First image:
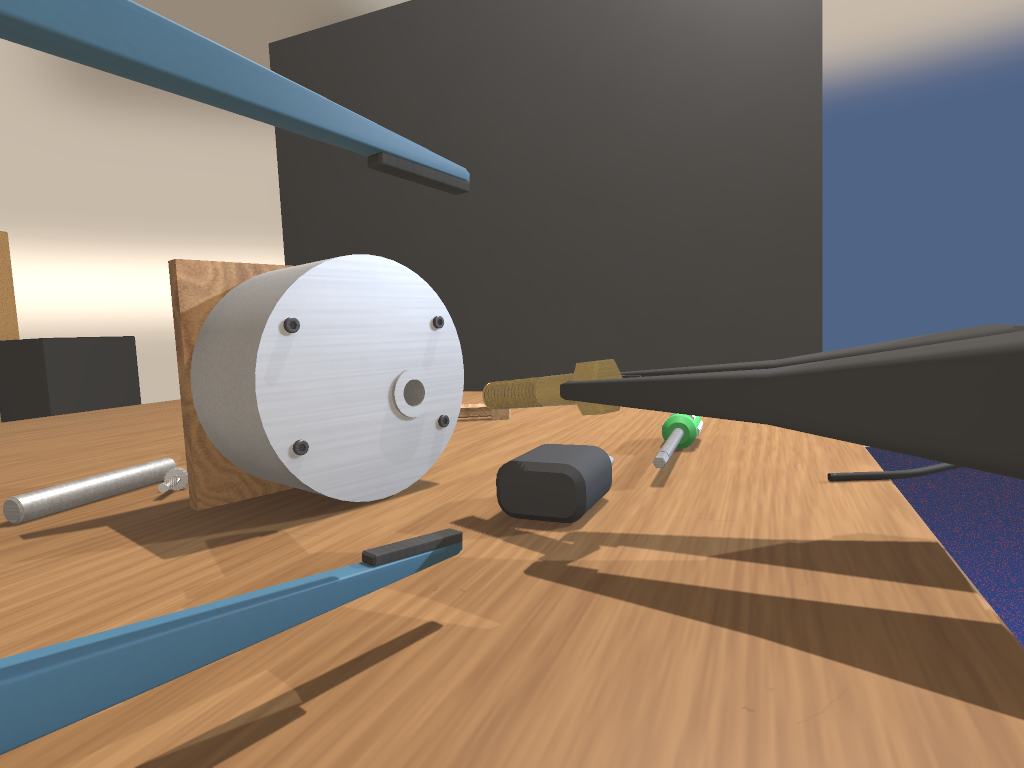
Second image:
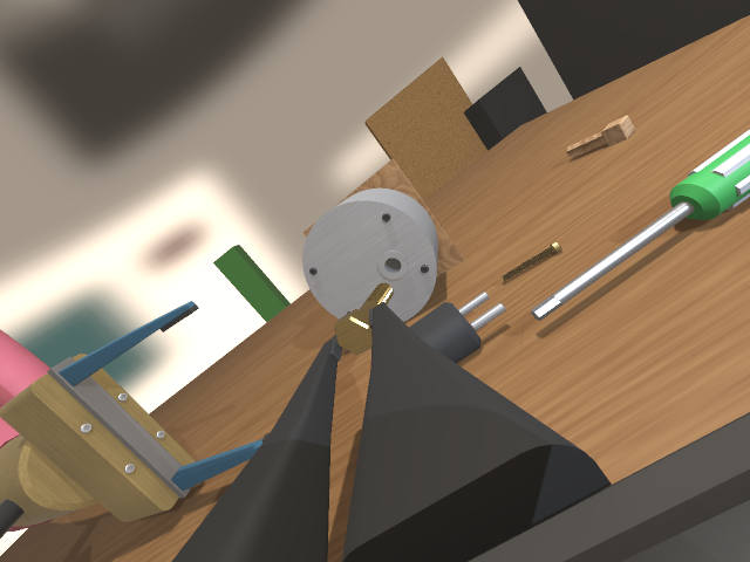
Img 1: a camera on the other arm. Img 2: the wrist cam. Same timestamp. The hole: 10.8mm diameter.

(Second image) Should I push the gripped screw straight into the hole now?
No. Tilt the gripped screw's rear end 6° right, pivoting on its leading end. Move the gripped screw 0.8 mm left and 1.4 mm away from the camera. Then guide it straight in.
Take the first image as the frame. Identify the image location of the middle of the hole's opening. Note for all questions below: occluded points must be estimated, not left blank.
(414, 392)
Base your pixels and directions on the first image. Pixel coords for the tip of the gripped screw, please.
(491, 396)
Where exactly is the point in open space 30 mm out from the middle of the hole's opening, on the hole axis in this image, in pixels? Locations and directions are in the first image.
(467, 395)
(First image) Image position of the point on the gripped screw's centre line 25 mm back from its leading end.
(545, 391)
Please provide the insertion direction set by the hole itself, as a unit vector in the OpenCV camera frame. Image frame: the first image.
[-0.75, -0.02, 0.66]
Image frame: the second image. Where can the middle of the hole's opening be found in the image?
(392, 265)
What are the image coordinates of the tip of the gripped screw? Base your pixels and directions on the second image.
(384, 290)
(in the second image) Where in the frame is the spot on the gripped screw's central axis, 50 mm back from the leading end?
(353, 336)
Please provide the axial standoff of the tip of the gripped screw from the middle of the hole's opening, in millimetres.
40.5 mm
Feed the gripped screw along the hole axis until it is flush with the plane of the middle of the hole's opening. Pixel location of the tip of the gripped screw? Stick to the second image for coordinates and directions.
(394, 264)
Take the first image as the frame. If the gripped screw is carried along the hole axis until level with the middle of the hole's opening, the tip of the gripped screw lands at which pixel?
(417, 392)
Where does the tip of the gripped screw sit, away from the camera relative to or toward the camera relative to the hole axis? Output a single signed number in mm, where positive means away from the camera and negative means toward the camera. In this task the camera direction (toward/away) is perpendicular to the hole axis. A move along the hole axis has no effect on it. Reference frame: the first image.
+1.6
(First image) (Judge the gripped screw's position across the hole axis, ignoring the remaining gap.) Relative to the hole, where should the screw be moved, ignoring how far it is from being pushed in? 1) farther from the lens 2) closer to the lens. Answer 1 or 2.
2
